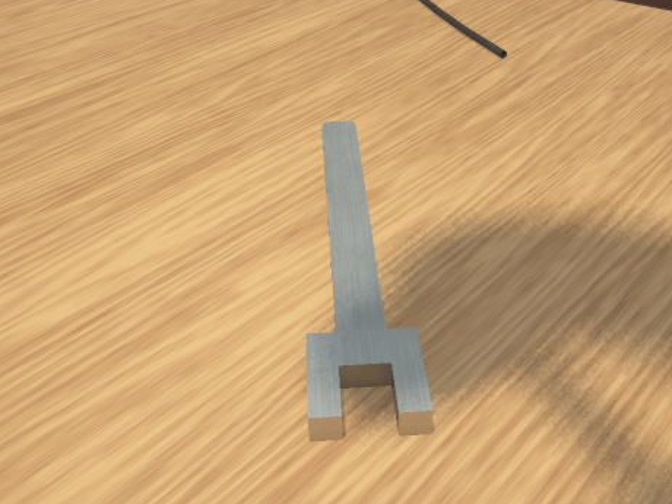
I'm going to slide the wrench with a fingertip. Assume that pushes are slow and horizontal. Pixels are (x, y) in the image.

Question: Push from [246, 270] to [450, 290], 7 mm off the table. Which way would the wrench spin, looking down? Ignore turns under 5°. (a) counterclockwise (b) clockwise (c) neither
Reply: a
